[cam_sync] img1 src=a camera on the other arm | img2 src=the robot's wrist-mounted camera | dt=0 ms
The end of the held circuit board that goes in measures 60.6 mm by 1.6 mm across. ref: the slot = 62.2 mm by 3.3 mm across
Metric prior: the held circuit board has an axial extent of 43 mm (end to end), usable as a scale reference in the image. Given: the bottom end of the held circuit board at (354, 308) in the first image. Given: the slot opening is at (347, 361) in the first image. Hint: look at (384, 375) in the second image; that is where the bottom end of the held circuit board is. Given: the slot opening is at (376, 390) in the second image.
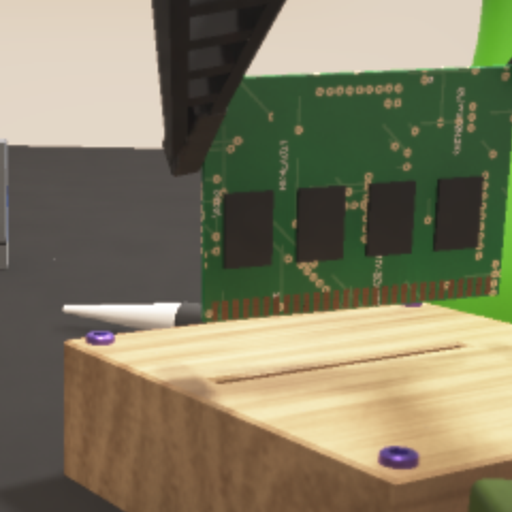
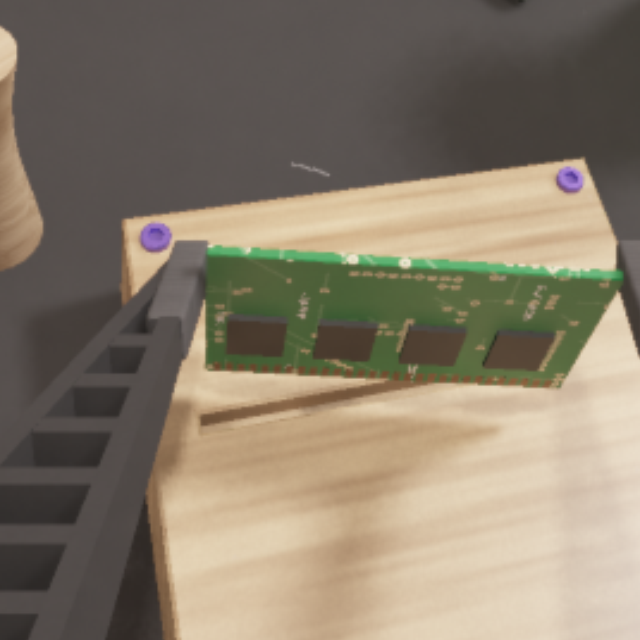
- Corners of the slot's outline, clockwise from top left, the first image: (209, 379), (458, 342), (469, 345), (219, 383)
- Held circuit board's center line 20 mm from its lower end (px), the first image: (359, 201)
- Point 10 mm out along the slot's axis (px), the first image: (350, 310)
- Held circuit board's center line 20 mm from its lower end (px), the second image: (399, 327)
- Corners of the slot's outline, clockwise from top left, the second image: (199, 413), (534, 352), (540, 369), (202, 432)
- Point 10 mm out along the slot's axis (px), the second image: (385, 366)
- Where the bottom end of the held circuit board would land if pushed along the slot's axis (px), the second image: (374, 401)
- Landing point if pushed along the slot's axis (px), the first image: (350, 364)
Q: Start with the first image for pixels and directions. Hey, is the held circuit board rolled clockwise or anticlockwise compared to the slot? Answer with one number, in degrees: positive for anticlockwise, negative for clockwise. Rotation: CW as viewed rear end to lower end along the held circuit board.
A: -15
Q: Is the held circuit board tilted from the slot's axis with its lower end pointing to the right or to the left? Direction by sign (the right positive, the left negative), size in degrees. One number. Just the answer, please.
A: 1
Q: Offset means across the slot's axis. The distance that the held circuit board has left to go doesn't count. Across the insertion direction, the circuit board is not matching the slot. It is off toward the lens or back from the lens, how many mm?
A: Toward the lens, 1.9 mm.
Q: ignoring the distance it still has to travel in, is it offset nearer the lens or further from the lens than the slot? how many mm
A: nearer the lens, 1.9 mm
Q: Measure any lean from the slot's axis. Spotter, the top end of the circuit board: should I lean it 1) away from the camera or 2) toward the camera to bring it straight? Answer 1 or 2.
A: 1
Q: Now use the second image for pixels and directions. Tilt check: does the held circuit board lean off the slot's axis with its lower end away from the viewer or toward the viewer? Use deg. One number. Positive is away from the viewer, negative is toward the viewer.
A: 3
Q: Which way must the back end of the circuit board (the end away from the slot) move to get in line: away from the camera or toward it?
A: Away from the camera
